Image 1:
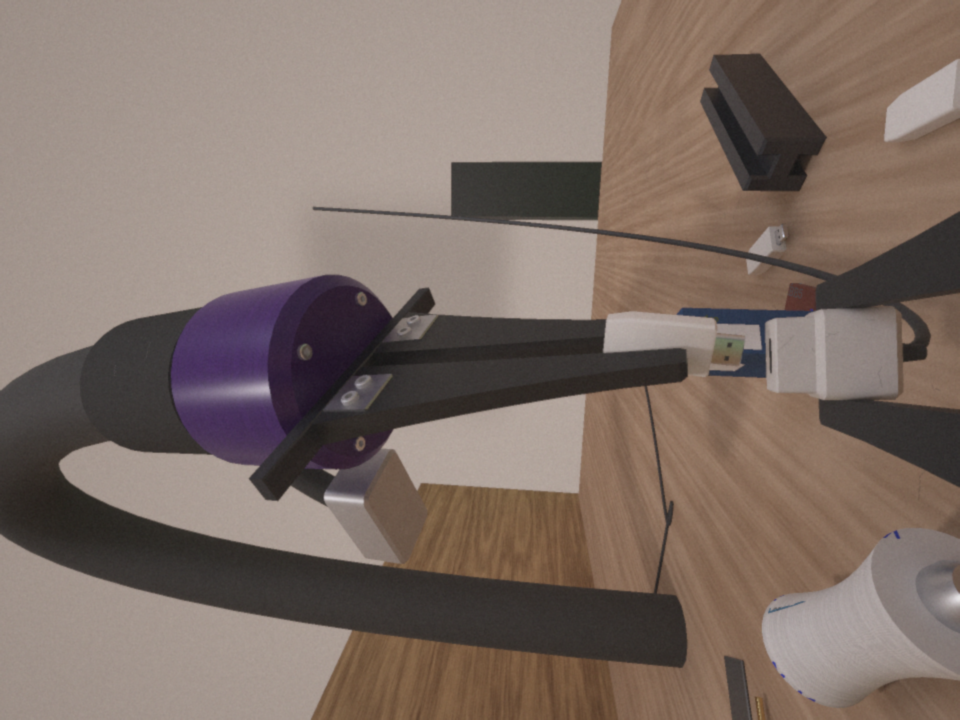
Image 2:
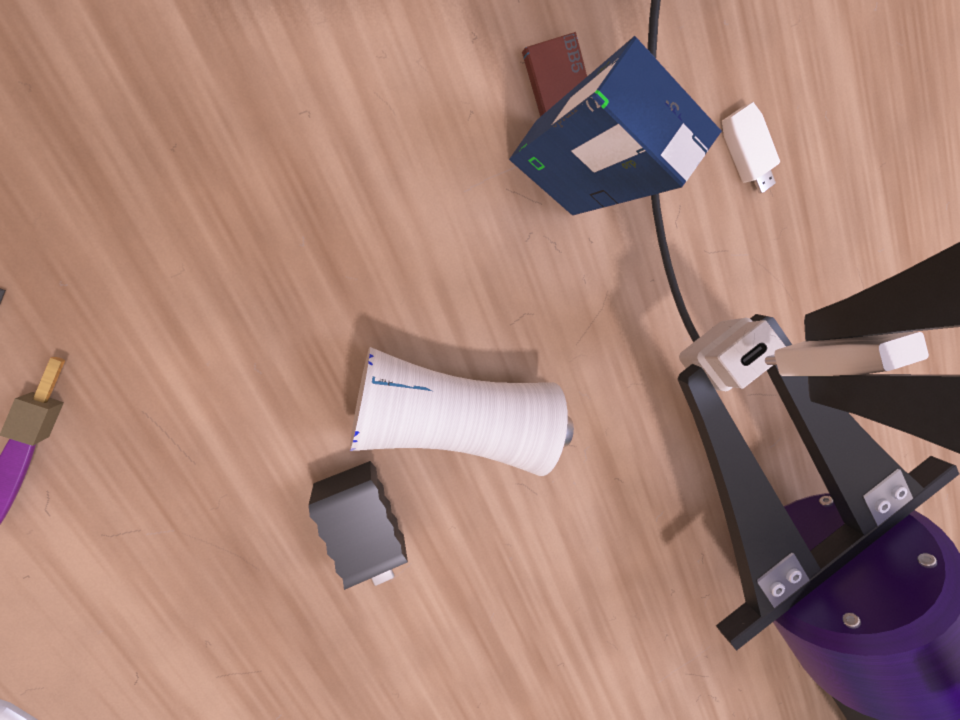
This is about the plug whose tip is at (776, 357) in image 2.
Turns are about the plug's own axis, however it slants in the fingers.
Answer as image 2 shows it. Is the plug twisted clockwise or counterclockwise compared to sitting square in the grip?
Counterclockwise
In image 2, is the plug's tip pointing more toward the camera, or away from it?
Away
